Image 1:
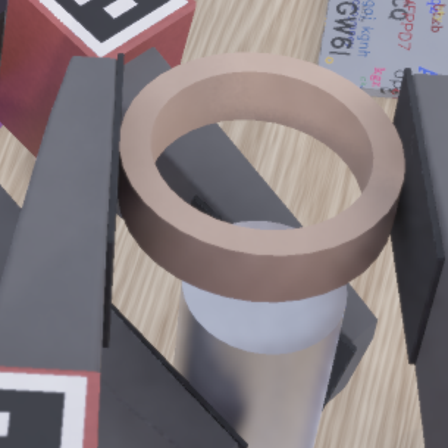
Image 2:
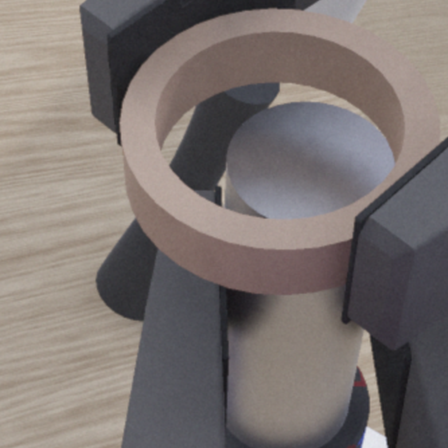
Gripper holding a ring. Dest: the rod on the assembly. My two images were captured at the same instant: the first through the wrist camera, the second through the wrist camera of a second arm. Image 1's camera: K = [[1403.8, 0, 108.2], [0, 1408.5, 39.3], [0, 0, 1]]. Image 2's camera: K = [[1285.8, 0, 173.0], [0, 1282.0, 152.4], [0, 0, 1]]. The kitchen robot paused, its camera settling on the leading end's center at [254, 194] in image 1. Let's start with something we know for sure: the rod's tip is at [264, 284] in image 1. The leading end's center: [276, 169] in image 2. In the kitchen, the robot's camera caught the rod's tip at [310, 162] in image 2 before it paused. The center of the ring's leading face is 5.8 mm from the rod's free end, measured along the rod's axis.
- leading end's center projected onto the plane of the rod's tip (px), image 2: [272, 207]
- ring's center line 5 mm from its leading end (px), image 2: [278, 135]
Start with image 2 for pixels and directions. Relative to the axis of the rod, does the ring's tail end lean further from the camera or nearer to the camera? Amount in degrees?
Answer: 2° nearer
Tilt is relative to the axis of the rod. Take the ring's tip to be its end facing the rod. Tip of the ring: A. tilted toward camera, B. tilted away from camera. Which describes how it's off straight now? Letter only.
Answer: B
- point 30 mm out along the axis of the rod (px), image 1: [298, 75]
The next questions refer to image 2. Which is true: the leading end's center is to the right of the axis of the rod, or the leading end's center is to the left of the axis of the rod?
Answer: left
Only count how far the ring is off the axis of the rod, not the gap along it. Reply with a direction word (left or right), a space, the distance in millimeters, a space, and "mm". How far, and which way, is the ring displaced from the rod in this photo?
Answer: left 3 mm
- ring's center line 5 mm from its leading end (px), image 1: [259, 161]
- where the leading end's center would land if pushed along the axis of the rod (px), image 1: [249, 231]
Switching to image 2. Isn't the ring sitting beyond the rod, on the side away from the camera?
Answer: No
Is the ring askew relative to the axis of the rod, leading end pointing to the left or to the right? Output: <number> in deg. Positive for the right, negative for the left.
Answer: 1
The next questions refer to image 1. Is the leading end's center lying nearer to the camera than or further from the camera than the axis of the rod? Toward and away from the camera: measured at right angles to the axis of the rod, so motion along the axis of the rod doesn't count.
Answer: further
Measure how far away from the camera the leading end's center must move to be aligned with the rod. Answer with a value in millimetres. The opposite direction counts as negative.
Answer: -7
